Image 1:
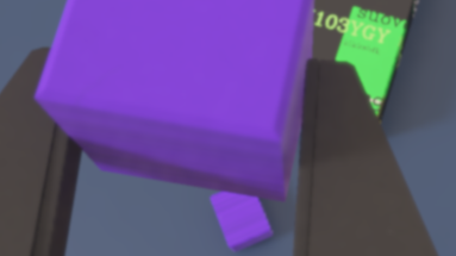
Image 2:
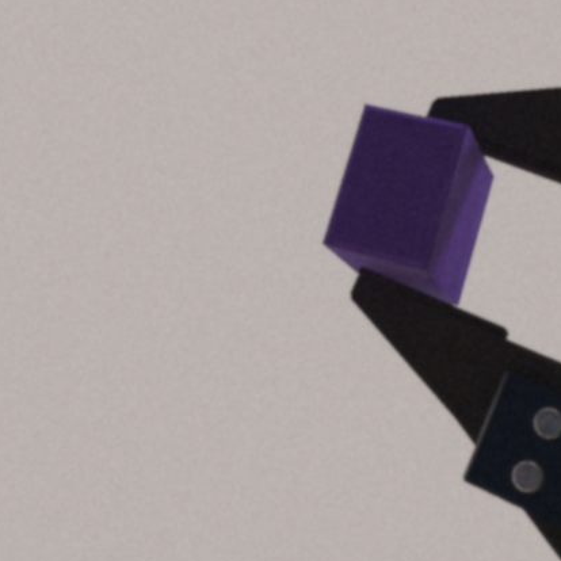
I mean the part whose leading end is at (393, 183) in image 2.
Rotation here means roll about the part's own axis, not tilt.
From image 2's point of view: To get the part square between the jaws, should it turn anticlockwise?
No
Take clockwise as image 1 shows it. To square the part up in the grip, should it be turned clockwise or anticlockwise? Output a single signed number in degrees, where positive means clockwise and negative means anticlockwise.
-8
